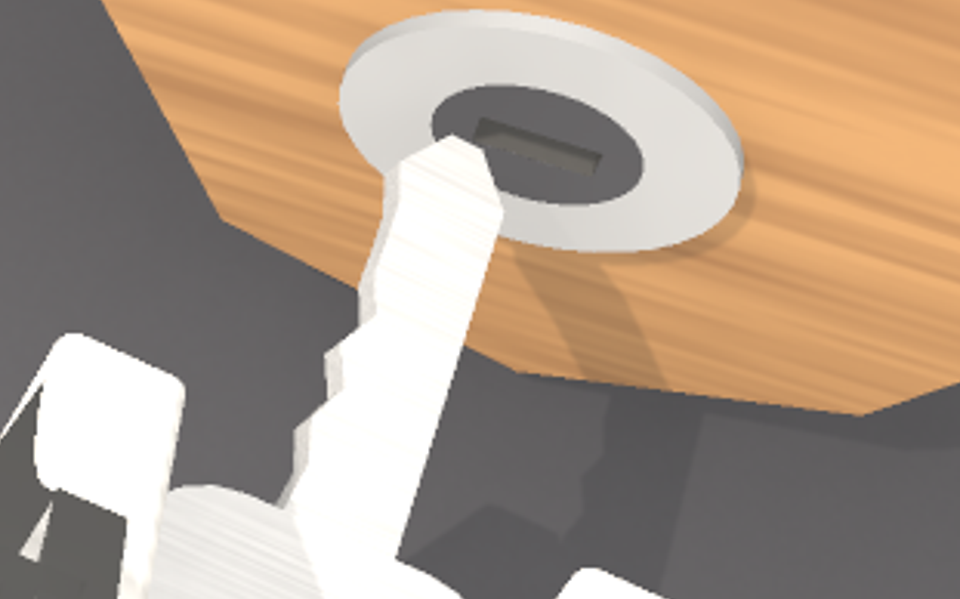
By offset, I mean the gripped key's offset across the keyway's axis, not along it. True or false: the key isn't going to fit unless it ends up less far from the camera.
False

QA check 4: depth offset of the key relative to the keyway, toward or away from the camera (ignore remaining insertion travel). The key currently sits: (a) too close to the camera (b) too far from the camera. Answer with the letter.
a

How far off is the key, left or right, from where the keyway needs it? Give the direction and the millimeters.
4 mm left

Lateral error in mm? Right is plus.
-4 mm

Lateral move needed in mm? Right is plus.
4 mm

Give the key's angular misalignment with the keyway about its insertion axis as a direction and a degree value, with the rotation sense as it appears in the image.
clockwise 15 deg

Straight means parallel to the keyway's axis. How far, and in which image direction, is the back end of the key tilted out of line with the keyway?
2° to the left

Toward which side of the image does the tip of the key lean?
Right
